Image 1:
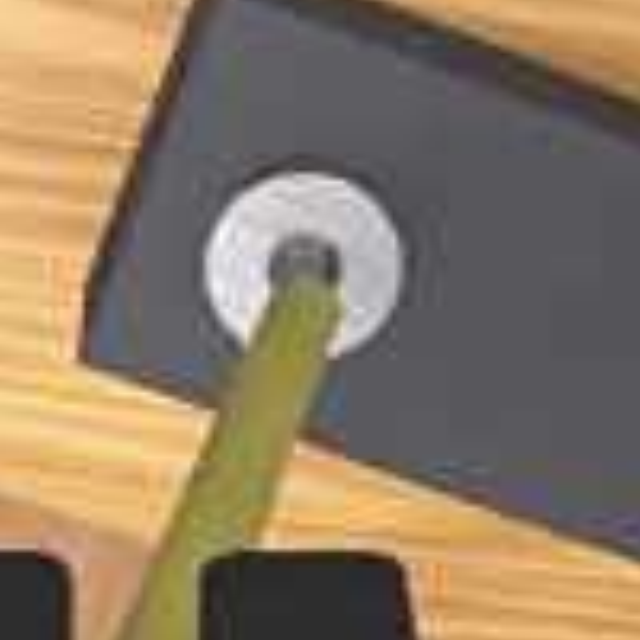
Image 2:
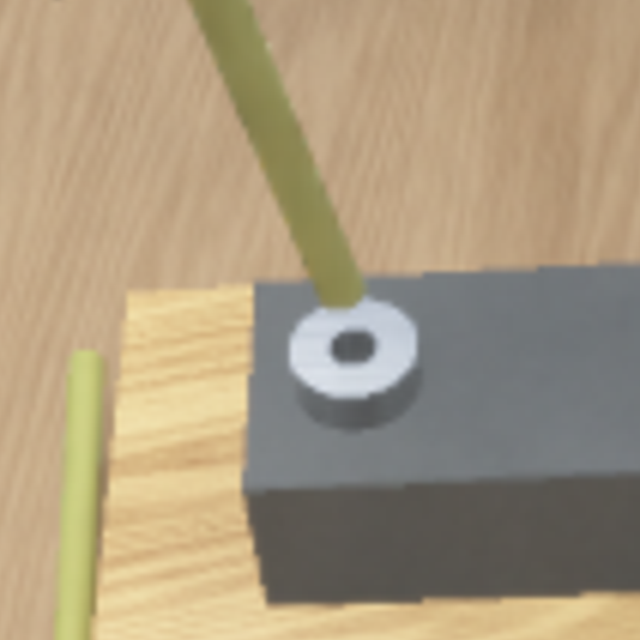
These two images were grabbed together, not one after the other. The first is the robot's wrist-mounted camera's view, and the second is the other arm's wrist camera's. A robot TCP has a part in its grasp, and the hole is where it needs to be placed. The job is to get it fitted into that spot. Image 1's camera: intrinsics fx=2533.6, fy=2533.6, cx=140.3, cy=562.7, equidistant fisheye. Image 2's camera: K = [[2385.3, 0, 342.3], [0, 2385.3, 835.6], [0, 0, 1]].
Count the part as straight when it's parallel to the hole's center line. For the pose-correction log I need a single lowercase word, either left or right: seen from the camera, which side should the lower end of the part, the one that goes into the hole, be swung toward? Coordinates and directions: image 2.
left
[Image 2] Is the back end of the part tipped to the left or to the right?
left
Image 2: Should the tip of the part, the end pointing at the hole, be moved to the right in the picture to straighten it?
No
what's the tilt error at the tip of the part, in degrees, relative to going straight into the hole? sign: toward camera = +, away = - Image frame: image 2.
-5°
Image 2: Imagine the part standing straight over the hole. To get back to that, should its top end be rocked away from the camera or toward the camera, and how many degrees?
Away from the camera, 5 degrees.
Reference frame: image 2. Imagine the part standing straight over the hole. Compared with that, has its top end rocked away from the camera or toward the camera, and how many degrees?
Toward the camera, 5 degrees.
